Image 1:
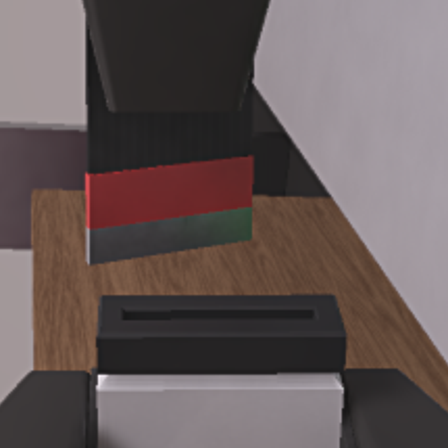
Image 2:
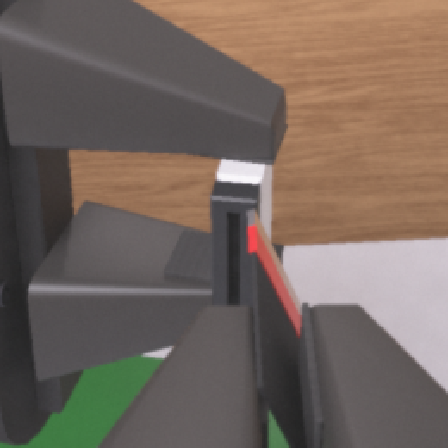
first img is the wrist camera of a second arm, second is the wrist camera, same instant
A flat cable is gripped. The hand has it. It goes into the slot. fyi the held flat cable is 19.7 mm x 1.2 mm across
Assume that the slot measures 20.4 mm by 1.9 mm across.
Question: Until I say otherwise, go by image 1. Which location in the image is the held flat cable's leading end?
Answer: (171, 250)
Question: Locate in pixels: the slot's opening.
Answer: (219, 312)
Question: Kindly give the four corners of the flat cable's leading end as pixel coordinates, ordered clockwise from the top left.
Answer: (86, 261), (246, 236), (251, 240), (90, 265)
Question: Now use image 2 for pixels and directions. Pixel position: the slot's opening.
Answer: (233, 264)
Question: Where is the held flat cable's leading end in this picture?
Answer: (274, 256)
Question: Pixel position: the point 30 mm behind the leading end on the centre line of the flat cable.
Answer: (286, 404)
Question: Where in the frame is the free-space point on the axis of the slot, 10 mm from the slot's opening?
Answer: (223, 305)
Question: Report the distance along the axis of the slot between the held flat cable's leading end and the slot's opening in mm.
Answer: 3.4 mm
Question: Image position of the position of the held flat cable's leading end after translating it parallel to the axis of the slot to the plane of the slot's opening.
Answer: (276, 243)
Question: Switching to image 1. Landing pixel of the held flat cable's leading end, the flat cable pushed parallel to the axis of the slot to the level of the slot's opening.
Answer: (171, 276)
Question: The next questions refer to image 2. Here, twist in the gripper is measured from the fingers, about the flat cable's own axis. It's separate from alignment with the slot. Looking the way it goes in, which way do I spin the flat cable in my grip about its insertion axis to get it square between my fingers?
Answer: Clockwise
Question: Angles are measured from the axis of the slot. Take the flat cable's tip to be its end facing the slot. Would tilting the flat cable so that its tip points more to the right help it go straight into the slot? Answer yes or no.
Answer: yes
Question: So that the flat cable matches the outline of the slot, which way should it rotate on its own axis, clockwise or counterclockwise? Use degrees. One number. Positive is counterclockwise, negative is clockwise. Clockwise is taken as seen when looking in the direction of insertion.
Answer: -22
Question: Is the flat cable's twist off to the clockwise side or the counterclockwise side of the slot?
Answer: counterclockwise
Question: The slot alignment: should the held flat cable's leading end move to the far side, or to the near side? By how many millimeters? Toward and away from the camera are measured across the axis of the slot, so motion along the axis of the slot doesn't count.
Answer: far side, 6.1 mm
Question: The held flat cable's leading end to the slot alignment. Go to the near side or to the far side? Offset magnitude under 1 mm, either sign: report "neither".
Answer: far side
